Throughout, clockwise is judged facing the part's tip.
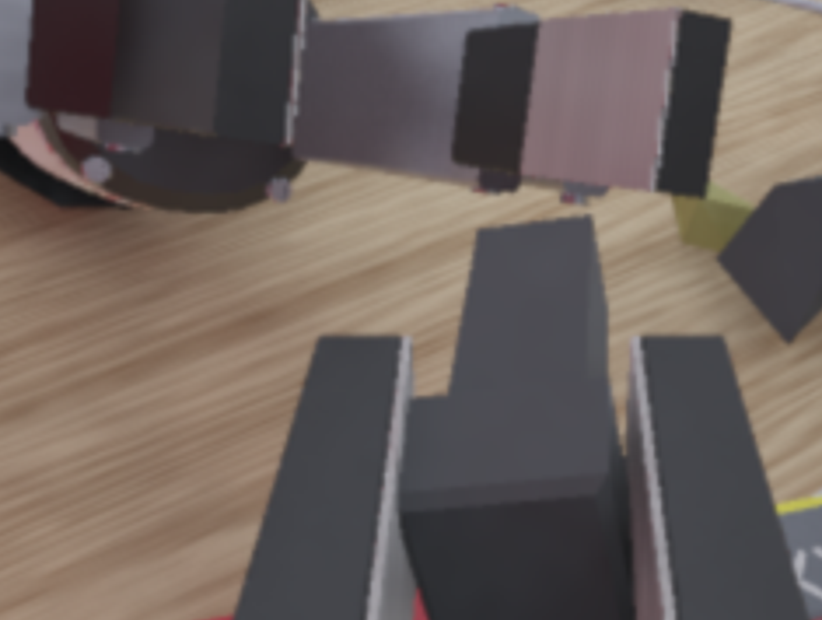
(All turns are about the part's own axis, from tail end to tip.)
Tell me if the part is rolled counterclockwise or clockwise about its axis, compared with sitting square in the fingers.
clockwise
